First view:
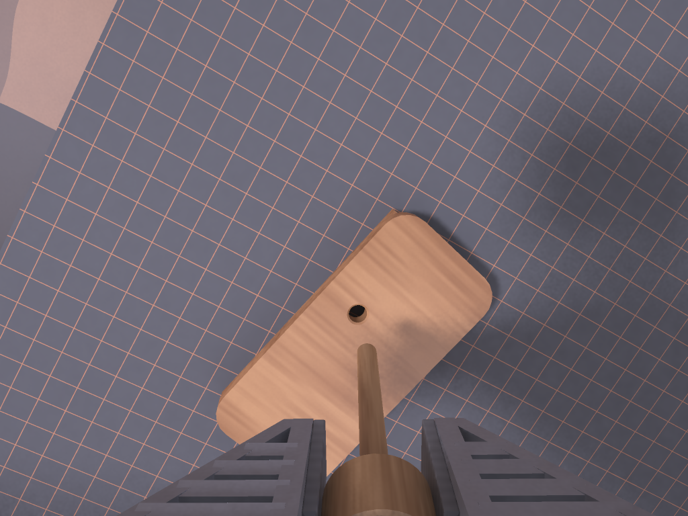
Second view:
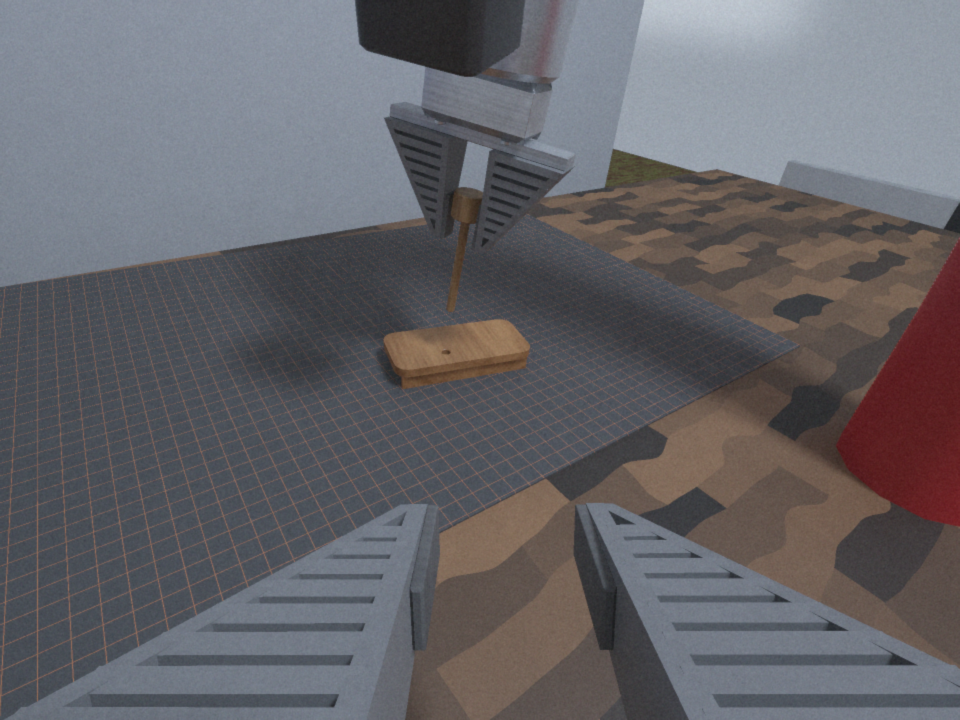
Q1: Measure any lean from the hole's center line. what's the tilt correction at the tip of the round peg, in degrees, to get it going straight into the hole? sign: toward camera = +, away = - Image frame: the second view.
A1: +3°
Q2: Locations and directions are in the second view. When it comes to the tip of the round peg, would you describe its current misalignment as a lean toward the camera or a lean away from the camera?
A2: Away
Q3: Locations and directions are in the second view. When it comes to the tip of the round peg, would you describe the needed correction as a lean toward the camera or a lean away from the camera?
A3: Toward
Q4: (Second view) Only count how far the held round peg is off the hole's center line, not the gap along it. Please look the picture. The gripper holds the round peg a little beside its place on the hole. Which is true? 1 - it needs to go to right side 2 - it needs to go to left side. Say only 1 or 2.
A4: 2
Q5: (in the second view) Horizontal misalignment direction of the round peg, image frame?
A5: right
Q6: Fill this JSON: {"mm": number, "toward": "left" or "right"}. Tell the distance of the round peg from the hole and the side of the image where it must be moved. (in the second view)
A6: {"mm": 1.2, "toward": "left"}
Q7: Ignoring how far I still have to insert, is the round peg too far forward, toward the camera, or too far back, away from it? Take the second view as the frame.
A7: It's too far forward.
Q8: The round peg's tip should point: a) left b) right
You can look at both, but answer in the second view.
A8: b
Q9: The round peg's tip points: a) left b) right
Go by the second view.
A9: a
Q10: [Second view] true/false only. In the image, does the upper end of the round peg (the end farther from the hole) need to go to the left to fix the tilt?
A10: true
